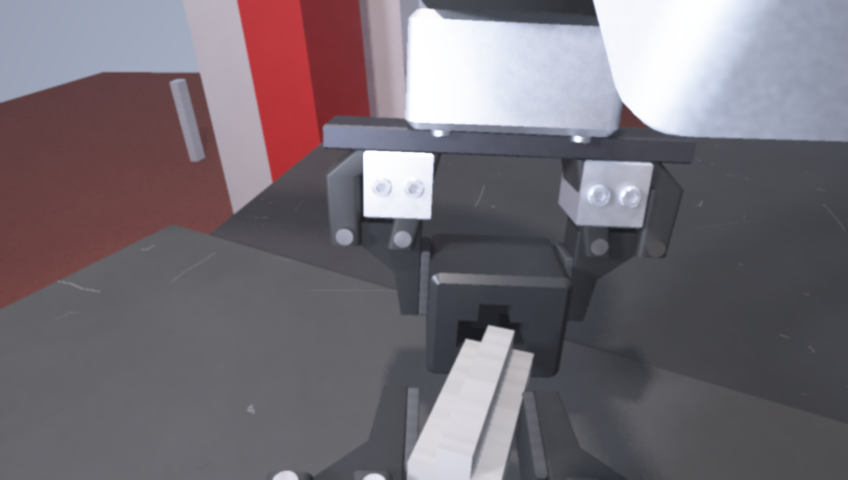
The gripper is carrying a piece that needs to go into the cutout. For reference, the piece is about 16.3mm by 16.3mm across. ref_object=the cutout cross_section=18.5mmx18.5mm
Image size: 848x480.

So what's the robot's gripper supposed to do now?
Swing the piece's rear end 17.4° to the right and 5.3° away from the viewer, pivoting on its tip. Move the piece 1.7 mm away from the viewer. Then slide it straight in.

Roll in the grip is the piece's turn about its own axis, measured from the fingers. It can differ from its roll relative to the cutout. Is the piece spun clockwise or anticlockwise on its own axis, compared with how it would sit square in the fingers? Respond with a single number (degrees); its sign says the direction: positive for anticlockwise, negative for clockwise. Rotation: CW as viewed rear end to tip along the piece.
-0.1

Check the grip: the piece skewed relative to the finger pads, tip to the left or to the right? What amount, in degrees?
right, 18.1°
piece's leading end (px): [498, 357]
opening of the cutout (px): [492, 335]
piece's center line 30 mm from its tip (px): [467, 443]
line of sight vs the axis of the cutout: 34.4°
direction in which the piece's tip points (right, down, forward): [0.31, -0.36, 0.88]
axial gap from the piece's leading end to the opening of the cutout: 11.8 mm
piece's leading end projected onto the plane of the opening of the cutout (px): [492, 329]
